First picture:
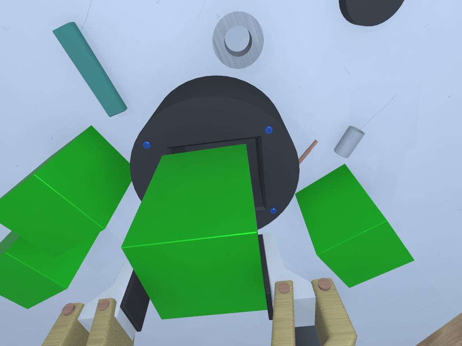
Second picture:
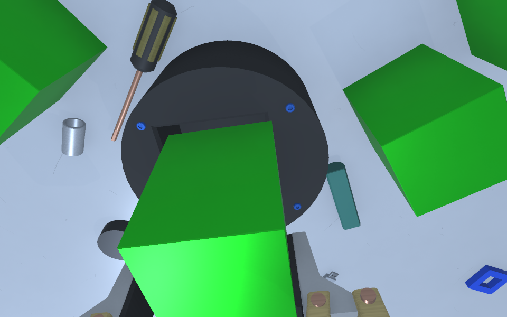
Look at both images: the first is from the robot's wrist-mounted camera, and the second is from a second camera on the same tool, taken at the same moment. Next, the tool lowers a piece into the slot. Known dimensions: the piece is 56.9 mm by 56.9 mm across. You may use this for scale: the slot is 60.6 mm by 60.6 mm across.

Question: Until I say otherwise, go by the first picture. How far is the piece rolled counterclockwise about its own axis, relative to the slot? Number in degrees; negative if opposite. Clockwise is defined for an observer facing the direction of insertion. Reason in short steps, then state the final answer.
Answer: Across its leading end, its midline runs from [173, 188] to [250, 178]
Matched to the slot, that would run from [173, 188] to [250, 179]
So it's rolled about 1° counterclockwise
Answer: 1
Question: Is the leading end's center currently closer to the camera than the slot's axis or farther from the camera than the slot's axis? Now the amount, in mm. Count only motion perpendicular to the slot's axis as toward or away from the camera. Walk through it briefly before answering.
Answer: The first picture: leading end at [211, 183], slot at [220, 181]
The second picture: leading end at [229, 170], slot at [219, 167]
Let g be the gap along the axis, d the offset away from the first picture's camera, and s the offset to the right in the first picture
s ≈ -6.0 mm
In the first picture it looks 2.3 mm out along the axis: 0.57 g + 0.82 d + 0.02 s = 2.3
In the second picture it looks 0.8 mm out along the axis: 0.57 g - 0.82 d + 0.07 s = 0.8
Solving: g = 3.2 mm, d = 0.7 mm
Answer: farther, 0.7 mm
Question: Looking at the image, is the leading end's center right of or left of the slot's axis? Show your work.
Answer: Leading end at [211, 183], slot at [220, 181]
Gap along the axis ≈ 3.2 mm
Pushed straight in, it lands at [212, 181]
Its miss has a component of 8.2 px left
Scale that way ≈ 1.36 px/mm
Offset = 8.2 / 1.36 = 6.0 mm
Answer: left
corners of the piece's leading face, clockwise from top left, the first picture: [162, 155], [245, 143], [254, 208], [183, 217]
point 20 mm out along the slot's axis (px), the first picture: [219, 198]
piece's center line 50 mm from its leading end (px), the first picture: [206, 235]
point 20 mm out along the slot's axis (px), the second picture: [216, 188]
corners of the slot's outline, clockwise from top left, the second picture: [155, 128], [264, 115], [275, 201], [182, 210]
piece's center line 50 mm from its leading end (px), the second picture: [223, 233]
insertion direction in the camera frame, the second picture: [-0.01, -0.54, 0.84]
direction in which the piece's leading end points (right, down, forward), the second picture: [-0.01, -0.54, 0.84]
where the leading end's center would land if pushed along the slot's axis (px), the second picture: [229, 167]
